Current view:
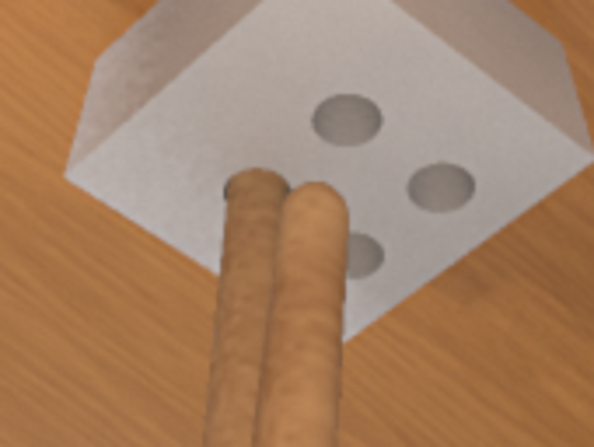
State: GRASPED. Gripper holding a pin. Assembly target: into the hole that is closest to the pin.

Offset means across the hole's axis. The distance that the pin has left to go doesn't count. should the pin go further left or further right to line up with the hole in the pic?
further right
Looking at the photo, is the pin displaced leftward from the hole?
Yes
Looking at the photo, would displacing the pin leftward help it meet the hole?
No
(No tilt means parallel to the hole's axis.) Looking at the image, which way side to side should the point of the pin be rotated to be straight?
Left
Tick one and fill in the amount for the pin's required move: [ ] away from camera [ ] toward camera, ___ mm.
Away from camera, 1 mm
